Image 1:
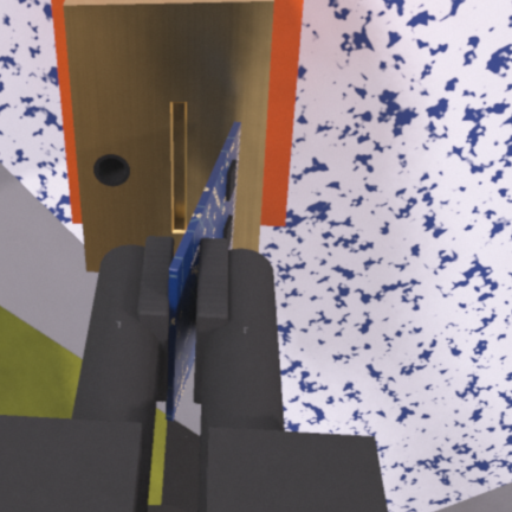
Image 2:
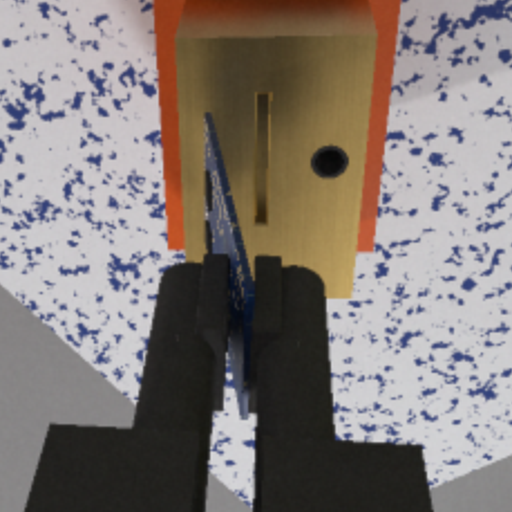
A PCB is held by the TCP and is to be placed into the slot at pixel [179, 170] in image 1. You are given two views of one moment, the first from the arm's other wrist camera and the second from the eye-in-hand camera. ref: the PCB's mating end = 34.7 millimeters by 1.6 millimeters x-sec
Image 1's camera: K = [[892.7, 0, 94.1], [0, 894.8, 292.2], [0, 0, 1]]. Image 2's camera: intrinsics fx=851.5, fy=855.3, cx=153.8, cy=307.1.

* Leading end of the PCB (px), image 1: (233, 189)
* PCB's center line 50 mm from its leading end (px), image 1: (187, 306)
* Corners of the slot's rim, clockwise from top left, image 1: (172, 103), (185, 103), (185, 231), (173, 231)
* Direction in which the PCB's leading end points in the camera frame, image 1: [0.30, -0.54, 0.78]
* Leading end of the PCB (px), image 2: (207, 175)
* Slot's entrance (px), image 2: (261, 162)
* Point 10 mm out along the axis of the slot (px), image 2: (261, 181)
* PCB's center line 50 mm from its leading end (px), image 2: (236, 310)
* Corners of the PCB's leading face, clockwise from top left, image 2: (204, 112), (211, 111), (210, 232), (204, 233)
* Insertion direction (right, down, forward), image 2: [0.12, -0.60, 0.79]
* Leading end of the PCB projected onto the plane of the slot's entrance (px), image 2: (209, 160)
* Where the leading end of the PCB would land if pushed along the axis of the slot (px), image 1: (233, 172)

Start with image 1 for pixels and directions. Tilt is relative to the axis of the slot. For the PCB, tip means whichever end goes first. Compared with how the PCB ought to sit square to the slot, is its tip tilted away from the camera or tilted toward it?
Away from the camera

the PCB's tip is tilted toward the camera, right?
no

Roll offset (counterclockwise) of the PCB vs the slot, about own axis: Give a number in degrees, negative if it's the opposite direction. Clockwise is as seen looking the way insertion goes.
-1.3

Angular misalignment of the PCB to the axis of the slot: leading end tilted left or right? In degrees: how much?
Right, 10.6°

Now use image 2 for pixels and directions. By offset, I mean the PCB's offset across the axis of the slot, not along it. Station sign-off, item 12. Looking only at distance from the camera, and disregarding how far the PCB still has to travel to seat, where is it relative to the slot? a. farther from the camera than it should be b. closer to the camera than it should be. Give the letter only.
a
